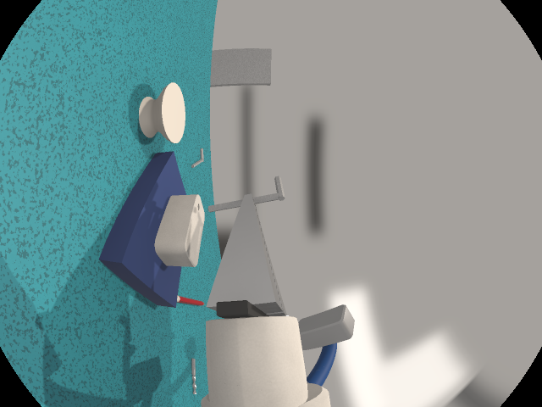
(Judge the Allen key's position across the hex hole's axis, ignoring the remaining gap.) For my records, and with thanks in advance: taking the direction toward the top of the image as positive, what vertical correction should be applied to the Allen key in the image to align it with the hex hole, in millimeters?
+2.1 mm
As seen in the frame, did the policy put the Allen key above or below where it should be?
Below
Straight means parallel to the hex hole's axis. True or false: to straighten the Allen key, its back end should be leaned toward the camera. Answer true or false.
false
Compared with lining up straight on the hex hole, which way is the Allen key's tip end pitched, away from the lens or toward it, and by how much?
Away from the lens, 9°
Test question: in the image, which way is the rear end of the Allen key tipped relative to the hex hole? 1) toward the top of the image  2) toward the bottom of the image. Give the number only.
1
